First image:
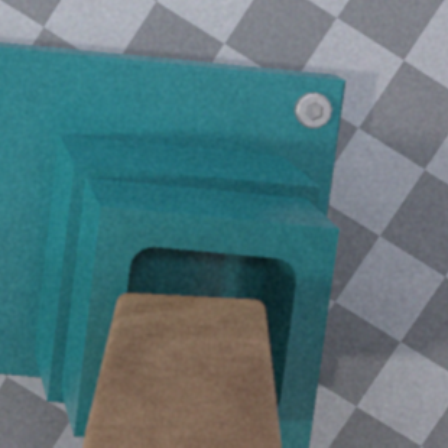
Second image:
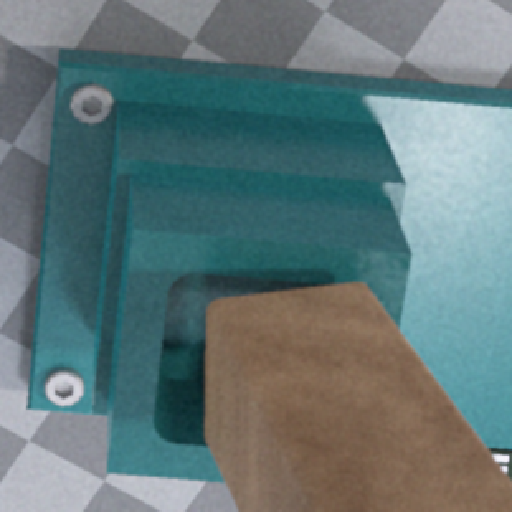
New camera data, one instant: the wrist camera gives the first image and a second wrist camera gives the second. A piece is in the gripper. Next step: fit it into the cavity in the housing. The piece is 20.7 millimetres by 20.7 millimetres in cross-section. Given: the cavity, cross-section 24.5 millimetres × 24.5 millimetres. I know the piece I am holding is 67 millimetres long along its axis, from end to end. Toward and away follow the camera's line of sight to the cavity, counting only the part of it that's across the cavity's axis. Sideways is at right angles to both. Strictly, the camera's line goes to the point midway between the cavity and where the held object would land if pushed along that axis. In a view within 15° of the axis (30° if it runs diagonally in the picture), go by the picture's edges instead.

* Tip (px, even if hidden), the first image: (189, 365)
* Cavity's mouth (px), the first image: (205, 333)
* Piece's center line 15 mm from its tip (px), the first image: (187, 402)
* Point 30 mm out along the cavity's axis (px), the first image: (256, 417)
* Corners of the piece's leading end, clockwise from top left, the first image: (123, 297), (258, 304), (256, 434), (122, 425)
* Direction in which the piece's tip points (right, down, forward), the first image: [0.20, -0.09, 0.98]
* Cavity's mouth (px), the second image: (255, 365)
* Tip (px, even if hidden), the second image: (284, 360)
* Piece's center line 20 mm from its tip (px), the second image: (339, 453)
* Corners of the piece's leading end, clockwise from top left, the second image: (211, 302), (359, 284), (353, 416), (209, 436)
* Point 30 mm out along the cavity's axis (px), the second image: (277, 505)
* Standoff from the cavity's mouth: 4.3 mm
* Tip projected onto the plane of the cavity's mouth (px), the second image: (281, 343)
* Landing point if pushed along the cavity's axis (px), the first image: (183, 354)

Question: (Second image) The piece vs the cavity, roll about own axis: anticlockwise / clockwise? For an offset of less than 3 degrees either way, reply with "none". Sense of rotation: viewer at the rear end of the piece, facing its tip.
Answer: Anticlockwise

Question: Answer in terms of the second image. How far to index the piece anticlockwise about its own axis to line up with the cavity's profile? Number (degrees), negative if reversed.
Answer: -6

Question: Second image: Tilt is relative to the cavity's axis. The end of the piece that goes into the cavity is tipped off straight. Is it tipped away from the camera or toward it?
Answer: toward

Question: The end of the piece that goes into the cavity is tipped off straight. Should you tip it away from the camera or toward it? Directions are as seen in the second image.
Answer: away

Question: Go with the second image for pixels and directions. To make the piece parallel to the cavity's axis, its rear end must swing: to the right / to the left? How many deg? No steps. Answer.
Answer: 12 degrees left

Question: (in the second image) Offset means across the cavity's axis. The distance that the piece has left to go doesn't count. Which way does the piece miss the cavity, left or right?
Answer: right

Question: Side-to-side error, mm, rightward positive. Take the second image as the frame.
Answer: 3.6 mm

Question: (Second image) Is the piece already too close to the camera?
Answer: Yes

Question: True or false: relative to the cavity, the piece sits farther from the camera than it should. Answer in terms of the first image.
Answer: True

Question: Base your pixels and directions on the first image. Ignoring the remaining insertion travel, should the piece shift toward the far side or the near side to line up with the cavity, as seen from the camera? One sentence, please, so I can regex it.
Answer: It should shift toward the near side.
